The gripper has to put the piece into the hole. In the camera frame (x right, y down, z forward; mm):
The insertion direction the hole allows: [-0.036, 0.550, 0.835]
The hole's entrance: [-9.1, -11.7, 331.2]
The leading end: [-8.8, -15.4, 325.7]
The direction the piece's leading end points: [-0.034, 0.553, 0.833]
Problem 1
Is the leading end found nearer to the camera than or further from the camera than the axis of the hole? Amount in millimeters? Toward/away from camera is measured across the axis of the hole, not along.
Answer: 0.0 mm
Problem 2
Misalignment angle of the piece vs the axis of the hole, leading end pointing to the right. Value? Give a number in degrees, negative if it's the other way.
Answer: +0.1
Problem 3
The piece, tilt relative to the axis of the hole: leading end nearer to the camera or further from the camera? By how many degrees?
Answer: 0.2° nearer
